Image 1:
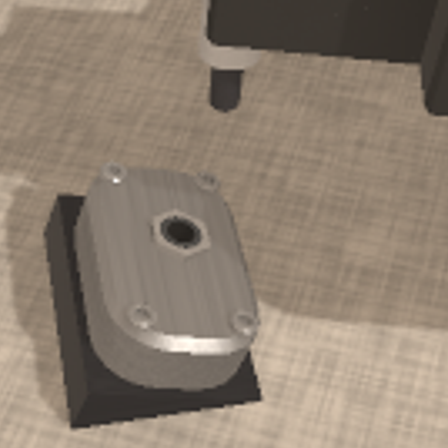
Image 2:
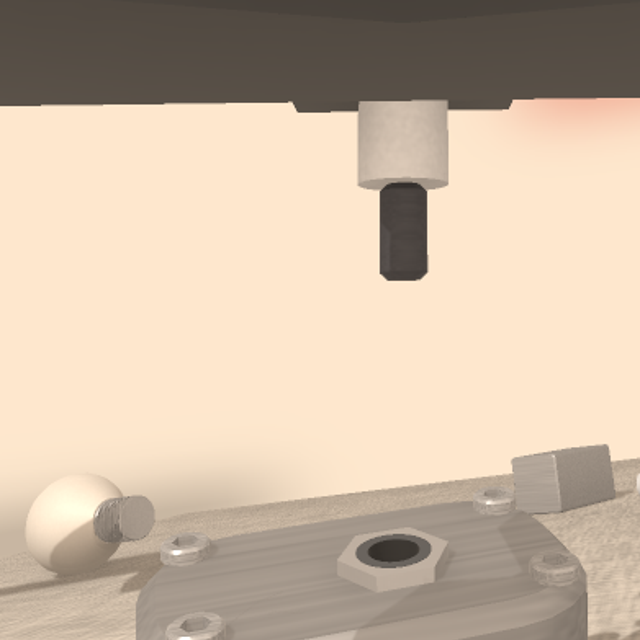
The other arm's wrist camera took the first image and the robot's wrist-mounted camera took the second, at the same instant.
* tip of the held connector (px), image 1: (223, 105)
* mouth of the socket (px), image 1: (181, 232)
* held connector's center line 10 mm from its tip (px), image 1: (228, 57)
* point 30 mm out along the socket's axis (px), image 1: (231, 114)
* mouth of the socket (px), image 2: (393, 550)
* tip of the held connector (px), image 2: (403, 280)
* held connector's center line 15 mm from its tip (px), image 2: (403, 151)
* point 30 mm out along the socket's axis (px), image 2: (390, 285)
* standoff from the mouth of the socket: 0.0303 m
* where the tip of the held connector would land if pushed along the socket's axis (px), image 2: (407, 543)
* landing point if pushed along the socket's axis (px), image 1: (173, 224)

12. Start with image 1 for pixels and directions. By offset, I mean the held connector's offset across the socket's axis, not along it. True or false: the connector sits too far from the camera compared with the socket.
True

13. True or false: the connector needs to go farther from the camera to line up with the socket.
False

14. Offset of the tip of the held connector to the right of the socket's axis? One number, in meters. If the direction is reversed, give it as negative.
-0.0019

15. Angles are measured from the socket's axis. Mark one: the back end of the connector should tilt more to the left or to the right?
right

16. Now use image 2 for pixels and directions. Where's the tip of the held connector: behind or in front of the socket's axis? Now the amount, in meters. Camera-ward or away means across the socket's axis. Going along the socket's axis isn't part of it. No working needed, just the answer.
0.0017 m behind
